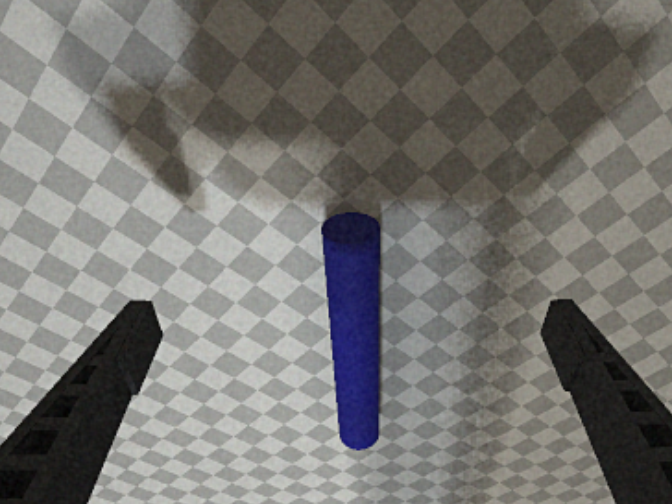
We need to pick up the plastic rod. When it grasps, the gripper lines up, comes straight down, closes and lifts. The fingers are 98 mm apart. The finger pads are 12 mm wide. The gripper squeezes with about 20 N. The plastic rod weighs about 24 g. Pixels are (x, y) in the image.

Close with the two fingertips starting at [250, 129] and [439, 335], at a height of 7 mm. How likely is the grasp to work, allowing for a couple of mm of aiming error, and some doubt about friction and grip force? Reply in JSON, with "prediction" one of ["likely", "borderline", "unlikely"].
{"prediction": "borderline"}
